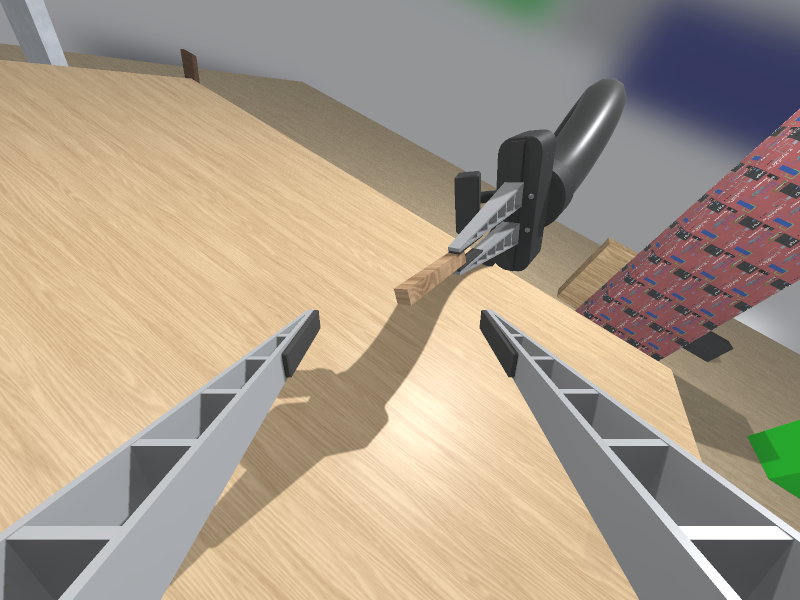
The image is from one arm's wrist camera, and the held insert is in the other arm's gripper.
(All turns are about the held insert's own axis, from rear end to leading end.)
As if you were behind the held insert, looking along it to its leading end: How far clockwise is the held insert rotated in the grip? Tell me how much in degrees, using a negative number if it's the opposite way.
10
